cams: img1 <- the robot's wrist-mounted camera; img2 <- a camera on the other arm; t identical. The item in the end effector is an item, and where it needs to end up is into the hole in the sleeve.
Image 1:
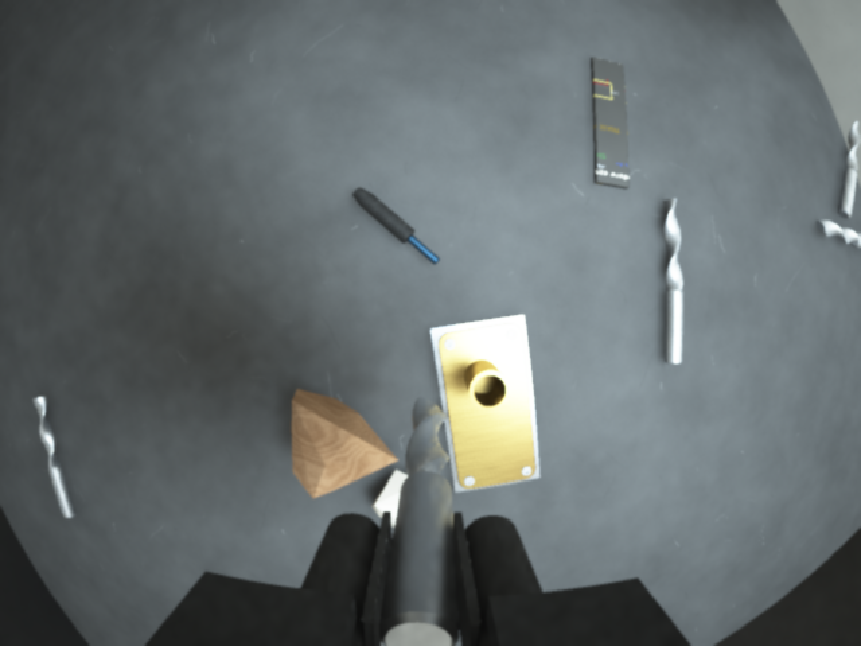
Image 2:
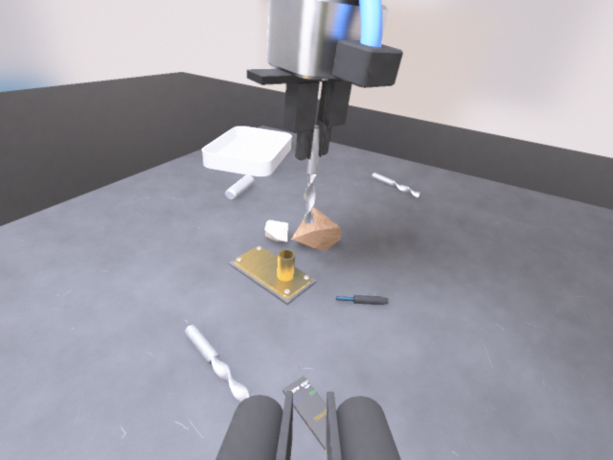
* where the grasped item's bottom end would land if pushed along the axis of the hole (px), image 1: (430, 388)

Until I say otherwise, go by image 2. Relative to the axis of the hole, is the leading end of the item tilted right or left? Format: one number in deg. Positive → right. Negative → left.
2

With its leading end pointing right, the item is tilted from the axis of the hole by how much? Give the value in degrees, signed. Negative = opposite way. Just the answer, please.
2
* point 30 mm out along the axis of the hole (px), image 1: (502, 412)
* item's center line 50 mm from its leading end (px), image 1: (426, 485)
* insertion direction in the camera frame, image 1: [0.00, -0.08, 1.00]
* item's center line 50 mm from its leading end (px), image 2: (310, 175)
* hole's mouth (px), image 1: (490, 391)

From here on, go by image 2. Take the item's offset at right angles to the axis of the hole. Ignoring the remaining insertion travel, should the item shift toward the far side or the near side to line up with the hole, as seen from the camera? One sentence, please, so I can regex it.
It should shift toward the near side.

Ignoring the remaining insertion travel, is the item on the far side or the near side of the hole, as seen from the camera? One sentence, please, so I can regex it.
It is on the far side.

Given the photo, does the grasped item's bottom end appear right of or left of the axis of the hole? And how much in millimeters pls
right, 19 mm
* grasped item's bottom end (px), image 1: (429, 409)
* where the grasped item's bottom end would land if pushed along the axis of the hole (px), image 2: (305, 246)
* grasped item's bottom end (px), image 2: (308, 222)
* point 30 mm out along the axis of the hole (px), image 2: (288, 229)
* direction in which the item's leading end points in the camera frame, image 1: [0.02, -0.16, 0.99]

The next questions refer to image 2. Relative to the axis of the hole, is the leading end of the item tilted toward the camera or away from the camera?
toward

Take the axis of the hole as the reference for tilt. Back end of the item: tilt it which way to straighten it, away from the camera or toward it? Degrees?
Toward the camera, 4°
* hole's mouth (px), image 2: (286, 254)
